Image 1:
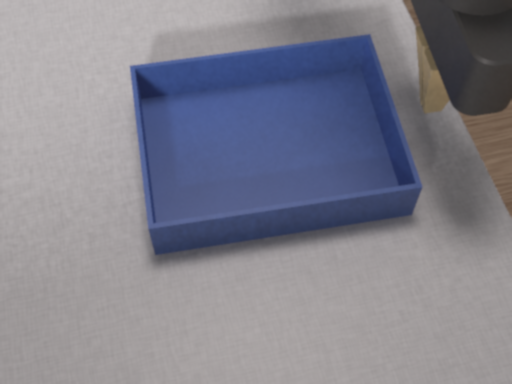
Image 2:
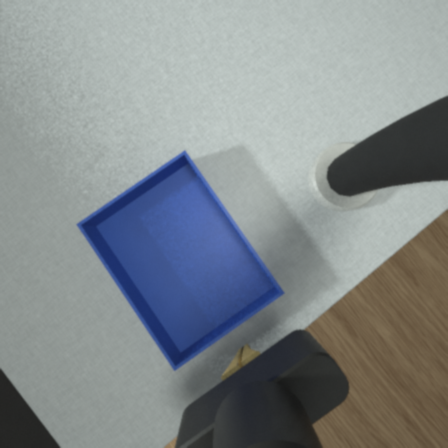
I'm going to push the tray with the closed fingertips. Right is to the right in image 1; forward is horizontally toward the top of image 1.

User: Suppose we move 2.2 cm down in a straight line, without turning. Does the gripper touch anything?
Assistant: No.
